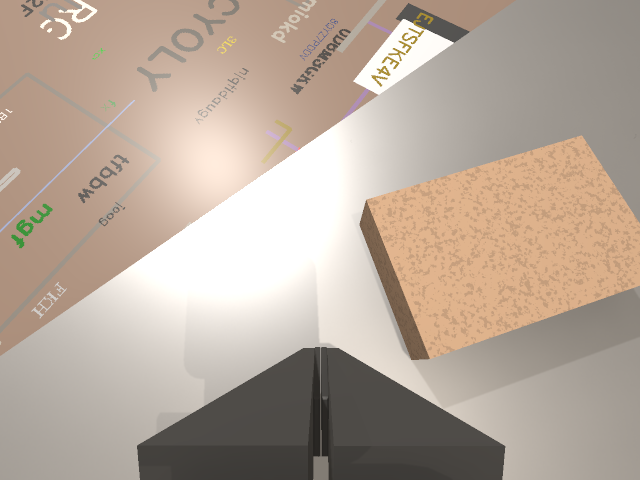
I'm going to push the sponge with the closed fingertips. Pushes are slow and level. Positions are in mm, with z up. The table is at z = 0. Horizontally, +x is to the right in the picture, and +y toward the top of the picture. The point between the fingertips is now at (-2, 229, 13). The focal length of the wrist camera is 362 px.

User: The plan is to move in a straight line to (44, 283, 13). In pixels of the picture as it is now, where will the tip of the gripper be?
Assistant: (437, 224)

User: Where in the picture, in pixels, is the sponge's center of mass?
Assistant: (497, 246)

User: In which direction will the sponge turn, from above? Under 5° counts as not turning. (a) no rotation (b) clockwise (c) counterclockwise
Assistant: b

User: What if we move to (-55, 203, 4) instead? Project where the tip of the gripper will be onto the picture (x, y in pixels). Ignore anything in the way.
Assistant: (168, 446)

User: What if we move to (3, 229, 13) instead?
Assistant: (336, 370)

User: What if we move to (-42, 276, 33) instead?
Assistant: (202, 221)
